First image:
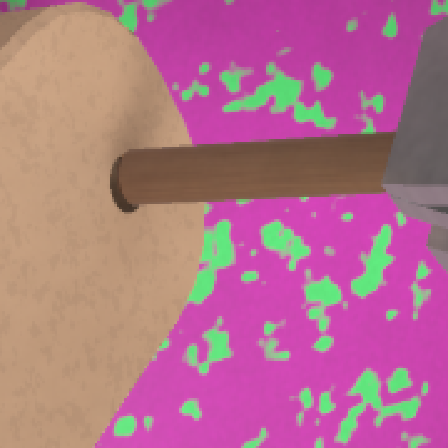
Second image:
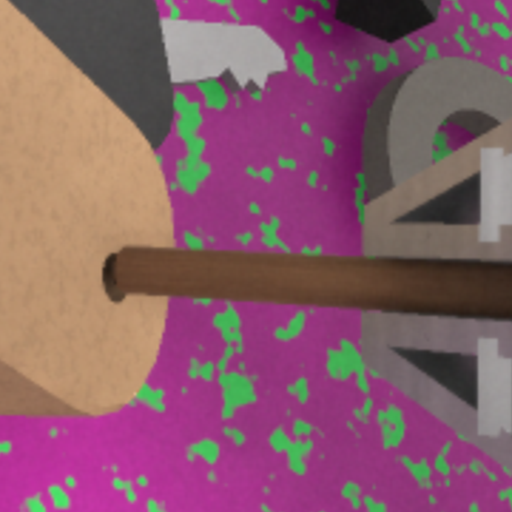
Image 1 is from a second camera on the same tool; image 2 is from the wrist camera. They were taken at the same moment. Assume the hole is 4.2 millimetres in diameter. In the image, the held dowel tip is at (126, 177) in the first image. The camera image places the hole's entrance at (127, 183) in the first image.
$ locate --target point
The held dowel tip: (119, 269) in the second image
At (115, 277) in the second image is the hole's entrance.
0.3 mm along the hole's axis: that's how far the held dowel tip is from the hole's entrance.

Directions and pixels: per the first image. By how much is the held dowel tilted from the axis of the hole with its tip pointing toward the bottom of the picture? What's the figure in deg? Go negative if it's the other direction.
1
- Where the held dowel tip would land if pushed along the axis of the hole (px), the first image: (122, 177)
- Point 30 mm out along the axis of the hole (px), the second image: (473, 255)
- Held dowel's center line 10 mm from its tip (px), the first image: (250, 170)
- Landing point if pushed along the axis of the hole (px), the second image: (115, 269)
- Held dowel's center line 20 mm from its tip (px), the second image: (352, 282)
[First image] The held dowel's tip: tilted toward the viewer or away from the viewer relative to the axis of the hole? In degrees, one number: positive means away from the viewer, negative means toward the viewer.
-7
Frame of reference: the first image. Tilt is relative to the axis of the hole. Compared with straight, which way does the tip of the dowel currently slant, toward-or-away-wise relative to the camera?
Toward the camera
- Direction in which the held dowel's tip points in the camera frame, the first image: [-0.81, 0.14, 0.57]
